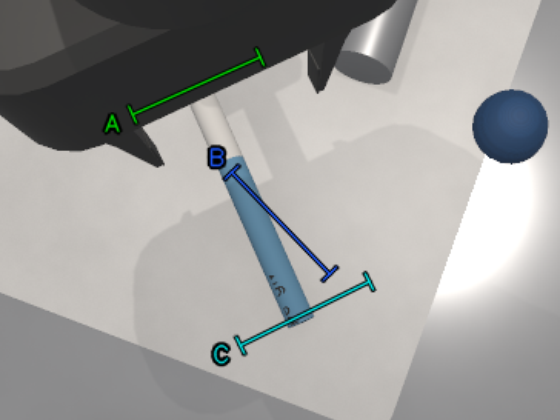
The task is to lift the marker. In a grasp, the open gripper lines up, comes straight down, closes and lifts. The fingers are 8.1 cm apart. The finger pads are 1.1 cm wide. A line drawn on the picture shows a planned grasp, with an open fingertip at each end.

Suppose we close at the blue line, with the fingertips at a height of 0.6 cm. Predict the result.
A finger hits the marker on the way in.
